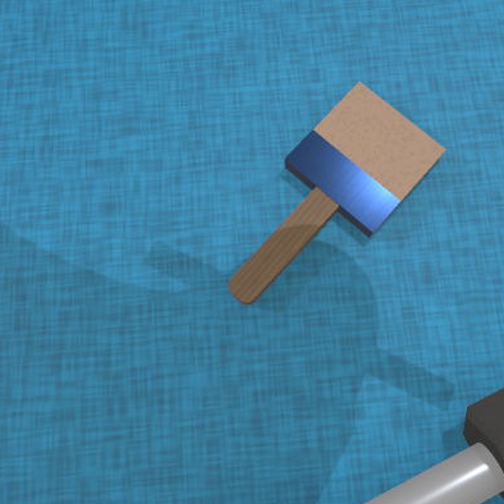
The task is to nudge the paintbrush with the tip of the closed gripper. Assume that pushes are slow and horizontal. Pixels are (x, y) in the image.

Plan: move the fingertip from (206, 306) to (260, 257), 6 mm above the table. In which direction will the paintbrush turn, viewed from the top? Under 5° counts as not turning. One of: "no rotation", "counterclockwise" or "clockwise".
no rotation
